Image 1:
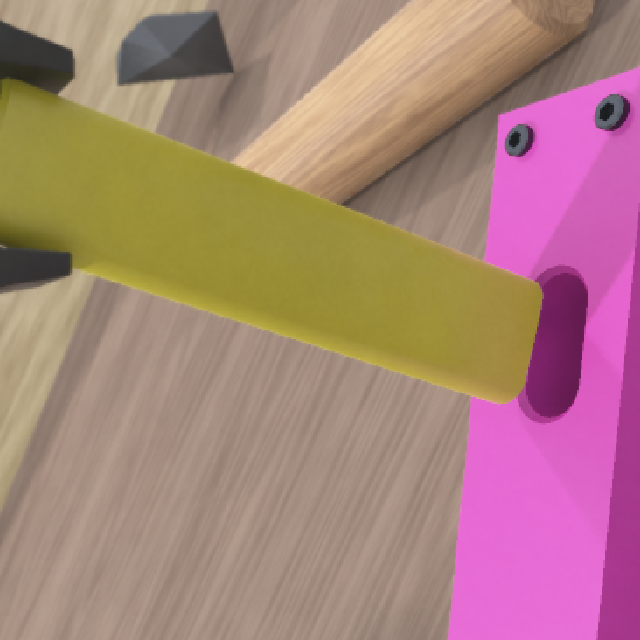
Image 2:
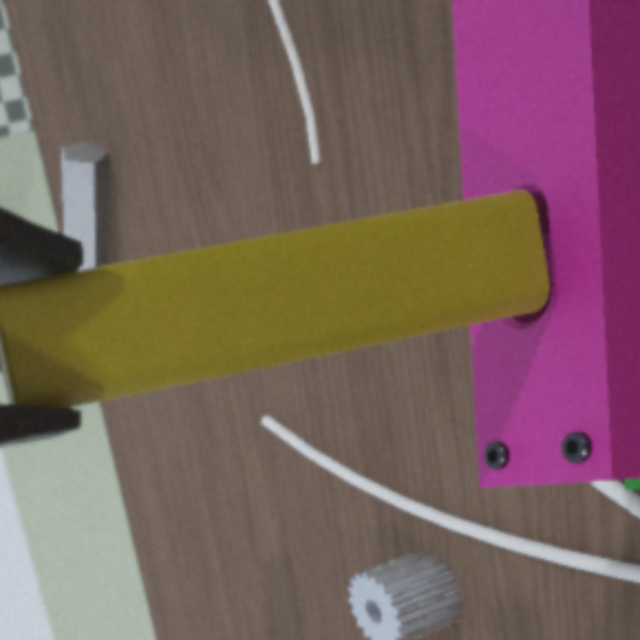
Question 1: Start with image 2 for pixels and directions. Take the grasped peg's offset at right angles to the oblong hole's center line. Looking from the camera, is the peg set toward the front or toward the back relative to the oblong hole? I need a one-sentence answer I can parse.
It is set toward the front.

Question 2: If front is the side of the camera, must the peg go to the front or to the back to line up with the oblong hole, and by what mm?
To the back, 4 mm.

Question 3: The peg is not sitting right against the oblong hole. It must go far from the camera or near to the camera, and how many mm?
Far from the camera, by 4 mm.

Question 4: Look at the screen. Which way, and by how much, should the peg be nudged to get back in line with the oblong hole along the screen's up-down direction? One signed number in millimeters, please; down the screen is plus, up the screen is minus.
+1 mm

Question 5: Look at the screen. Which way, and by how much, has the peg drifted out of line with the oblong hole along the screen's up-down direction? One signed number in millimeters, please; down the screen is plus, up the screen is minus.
-1 mm

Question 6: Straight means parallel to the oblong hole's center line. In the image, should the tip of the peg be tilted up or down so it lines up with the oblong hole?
down

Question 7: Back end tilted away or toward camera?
away
